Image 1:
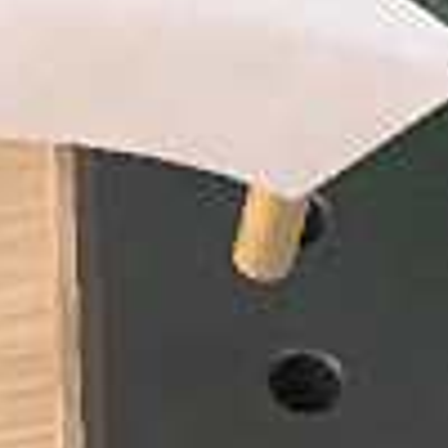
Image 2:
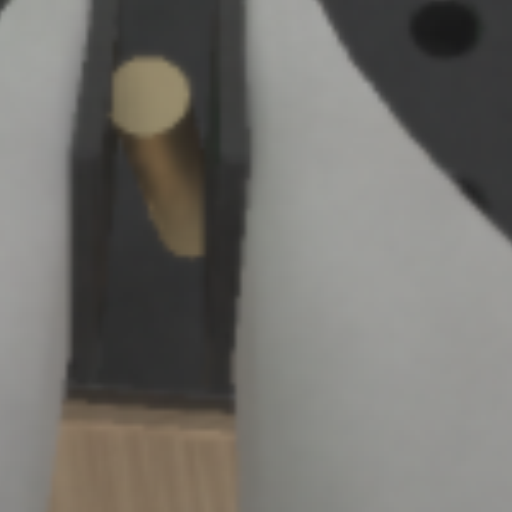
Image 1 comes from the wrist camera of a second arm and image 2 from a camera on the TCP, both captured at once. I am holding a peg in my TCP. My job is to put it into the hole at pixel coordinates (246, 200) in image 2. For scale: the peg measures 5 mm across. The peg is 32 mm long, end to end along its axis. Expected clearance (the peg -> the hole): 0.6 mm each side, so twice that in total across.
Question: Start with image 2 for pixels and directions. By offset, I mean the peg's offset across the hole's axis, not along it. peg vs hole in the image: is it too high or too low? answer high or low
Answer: low

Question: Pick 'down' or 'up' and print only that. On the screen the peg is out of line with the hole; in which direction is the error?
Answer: down

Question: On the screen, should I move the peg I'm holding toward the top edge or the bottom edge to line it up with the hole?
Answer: top

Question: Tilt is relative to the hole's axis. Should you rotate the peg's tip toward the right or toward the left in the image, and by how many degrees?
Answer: Toward the left, 5°

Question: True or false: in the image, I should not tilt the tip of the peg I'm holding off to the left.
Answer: False

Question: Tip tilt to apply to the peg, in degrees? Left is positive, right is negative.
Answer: +5°

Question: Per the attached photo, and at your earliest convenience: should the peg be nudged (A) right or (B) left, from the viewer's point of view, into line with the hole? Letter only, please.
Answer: A
